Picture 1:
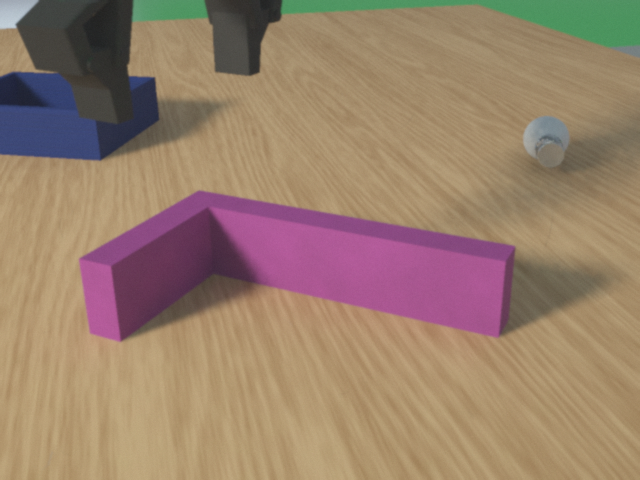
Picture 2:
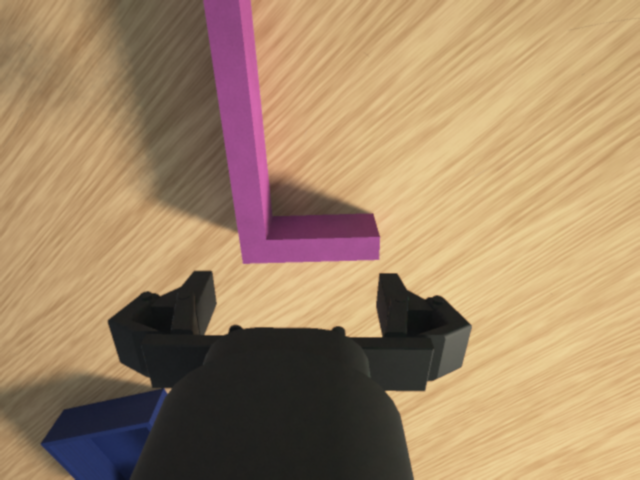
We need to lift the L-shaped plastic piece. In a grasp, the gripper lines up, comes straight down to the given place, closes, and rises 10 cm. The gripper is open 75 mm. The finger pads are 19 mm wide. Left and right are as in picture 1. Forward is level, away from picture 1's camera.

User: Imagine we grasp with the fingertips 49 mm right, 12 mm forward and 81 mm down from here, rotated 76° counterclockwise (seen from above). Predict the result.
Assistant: A finger hits the L-shaped plastic piece on the way in.
